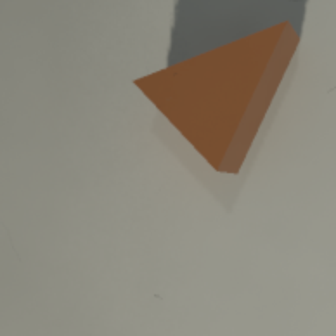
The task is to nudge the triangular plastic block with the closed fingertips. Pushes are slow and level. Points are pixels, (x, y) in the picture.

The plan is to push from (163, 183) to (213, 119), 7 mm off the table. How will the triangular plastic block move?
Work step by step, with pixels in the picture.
In the picture, it goes mostly up.
The center of mass is at (223, 96). Projected to the push's height, it's at (228, 99).
The push's line passes through the center of mass.
Pushing up, through the center of mass, slides it with almost no turn.
Answer: It slides along with almost no turn.
